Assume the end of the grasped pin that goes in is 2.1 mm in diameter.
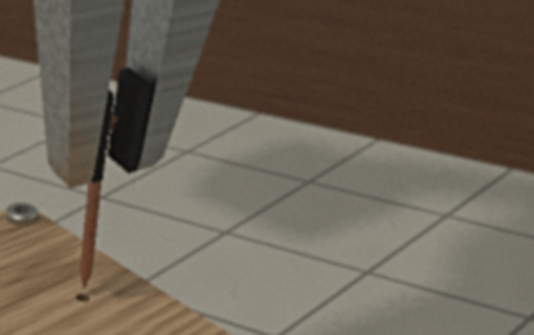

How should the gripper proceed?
It's lined up and straight, so push it straight in.
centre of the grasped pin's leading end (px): x=84, y=288
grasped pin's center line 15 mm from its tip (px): x=92, y=203
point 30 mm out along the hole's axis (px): x=101, y=121
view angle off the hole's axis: 57 degrees
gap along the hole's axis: 2 mm
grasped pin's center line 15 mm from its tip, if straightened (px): x=92, y=203
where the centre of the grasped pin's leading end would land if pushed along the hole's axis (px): x=83, y=296
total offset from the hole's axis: 0 mm
